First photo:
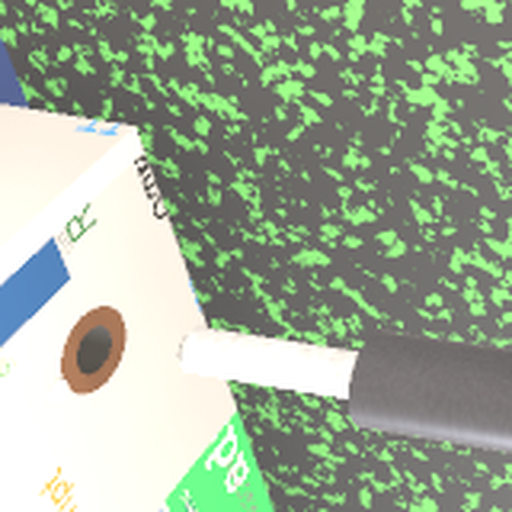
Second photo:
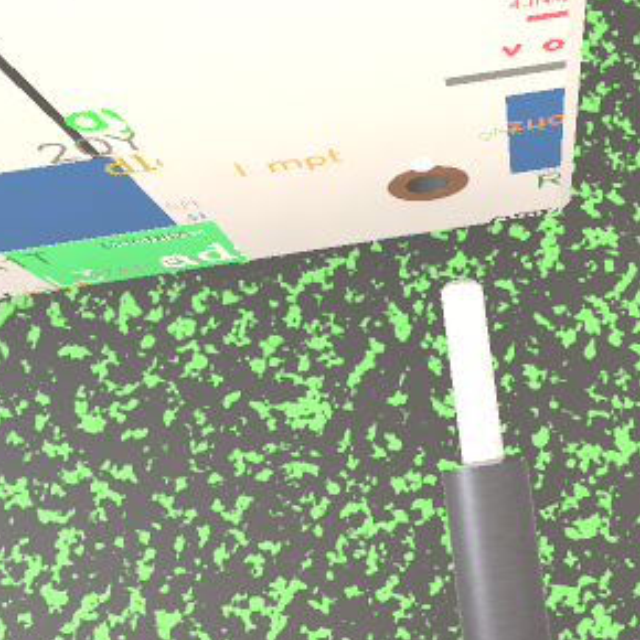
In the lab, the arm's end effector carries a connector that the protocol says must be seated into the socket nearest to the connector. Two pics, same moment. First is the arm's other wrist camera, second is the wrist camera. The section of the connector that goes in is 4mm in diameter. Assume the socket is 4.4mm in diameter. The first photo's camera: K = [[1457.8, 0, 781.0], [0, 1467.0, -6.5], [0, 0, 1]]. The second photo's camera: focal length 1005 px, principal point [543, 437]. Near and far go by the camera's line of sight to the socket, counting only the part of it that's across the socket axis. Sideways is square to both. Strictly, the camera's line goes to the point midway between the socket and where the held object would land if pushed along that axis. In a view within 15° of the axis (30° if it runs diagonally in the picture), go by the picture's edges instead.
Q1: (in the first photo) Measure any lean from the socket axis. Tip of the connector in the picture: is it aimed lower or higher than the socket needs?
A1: lower
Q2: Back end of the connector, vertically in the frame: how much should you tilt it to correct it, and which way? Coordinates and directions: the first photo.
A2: 3°, down
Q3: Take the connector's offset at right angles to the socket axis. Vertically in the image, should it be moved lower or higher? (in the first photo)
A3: Lower
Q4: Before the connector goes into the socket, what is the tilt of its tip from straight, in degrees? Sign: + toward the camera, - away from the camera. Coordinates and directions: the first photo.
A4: +4°
